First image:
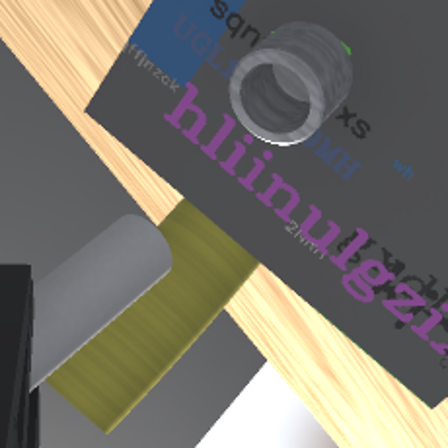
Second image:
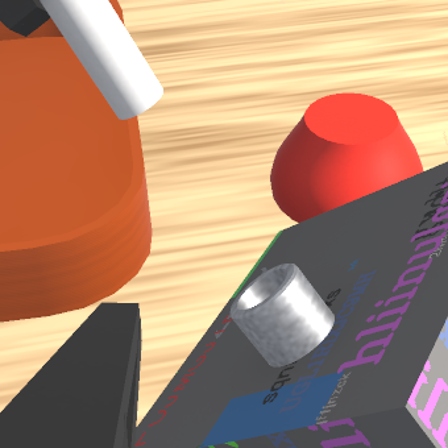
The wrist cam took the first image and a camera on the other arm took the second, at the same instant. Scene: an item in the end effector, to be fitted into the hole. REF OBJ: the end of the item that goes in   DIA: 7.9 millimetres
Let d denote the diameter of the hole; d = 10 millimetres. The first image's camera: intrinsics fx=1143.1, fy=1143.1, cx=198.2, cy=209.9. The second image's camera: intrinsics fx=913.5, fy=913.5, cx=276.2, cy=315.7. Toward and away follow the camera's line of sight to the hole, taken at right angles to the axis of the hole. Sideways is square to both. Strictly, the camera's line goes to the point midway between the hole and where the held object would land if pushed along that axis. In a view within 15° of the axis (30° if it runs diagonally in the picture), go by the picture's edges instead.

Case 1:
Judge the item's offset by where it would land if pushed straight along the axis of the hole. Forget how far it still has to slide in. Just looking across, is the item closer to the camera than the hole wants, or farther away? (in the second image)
closer
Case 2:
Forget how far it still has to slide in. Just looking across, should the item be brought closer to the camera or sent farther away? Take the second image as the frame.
farther away
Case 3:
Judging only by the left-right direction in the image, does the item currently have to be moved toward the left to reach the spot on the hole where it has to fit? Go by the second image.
Yes
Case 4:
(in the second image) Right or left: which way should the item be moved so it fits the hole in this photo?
left
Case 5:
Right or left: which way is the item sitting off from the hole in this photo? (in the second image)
right
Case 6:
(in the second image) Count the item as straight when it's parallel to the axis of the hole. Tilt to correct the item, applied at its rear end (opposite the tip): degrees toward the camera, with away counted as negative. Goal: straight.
-13°
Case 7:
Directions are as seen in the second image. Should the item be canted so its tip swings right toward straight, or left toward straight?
Right
